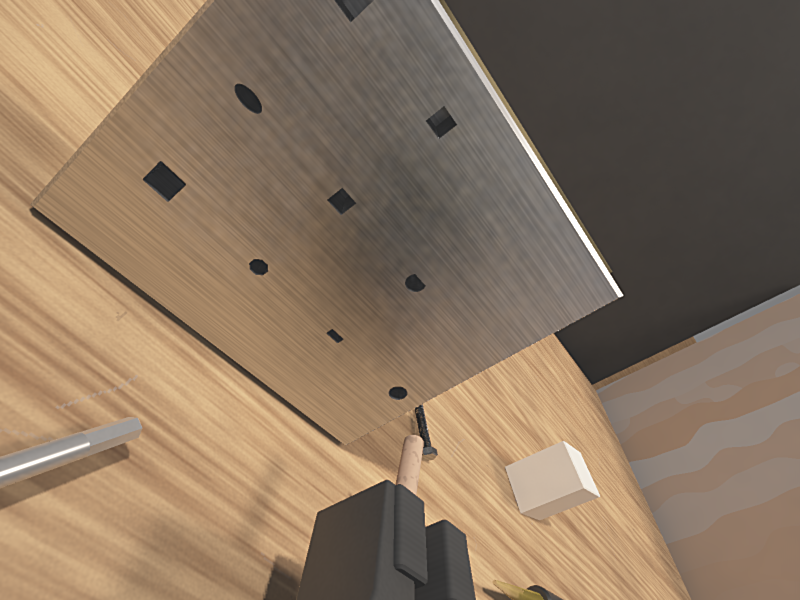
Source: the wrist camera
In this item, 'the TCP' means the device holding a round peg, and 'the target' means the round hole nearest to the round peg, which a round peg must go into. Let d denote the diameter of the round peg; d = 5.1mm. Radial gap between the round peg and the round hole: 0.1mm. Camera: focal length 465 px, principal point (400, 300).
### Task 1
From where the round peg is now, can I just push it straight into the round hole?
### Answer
Not yet. Swing the round peg's rear end 8° to the right and 6° away from the viewer, pivoting on its tip. Move the round peg 0.4 cm to the left and 0.3 cm toward the viewer. Then guide it straight in.
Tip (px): (413, 442)
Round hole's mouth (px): (397, 393)
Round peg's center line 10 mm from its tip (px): (408, 472)
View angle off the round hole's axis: 45°
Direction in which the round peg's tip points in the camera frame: [0.15, -0.46, 0.87]
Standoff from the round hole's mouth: 1.5 cm
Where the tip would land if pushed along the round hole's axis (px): (412, 399)
